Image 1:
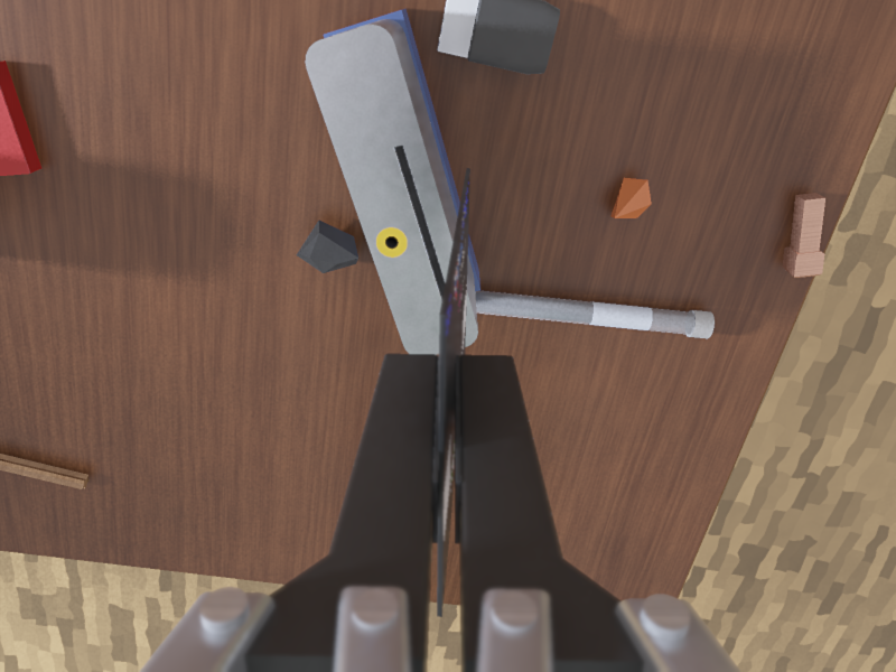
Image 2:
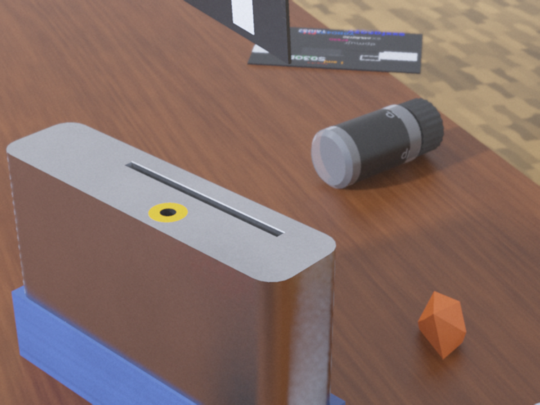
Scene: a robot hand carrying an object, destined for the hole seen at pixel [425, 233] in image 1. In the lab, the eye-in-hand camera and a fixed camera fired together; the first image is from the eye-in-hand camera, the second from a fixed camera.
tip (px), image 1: (465, 273)
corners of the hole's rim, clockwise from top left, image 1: (394, 147), (402, 145), (453, 310), (445, 312)
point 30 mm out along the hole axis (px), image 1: (421, 267)
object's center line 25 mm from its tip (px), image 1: (461, 313)
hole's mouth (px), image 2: (199, 196)
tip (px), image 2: (231, 29)
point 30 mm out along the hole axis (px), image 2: (196, 88)
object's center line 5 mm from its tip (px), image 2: (230, 9)
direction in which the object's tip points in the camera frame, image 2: [0.05, 0.86, 0.51]
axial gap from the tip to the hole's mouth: 42.1 mm
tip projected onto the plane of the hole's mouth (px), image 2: (234, 180)
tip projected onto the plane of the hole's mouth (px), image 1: (463, 224)
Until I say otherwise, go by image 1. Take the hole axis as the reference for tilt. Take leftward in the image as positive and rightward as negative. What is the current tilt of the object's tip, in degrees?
-3°
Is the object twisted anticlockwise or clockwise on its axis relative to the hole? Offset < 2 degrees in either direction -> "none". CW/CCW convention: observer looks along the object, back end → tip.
clockwise
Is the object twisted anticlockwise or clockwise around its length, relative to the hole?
clockwise
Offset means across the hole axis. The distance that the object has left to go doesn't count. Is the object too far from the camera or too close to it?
Too close to the camera, by 3.5 mm.
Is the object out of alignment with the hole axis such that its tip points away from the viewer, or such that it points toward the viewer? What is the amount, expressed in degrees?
0 degrees
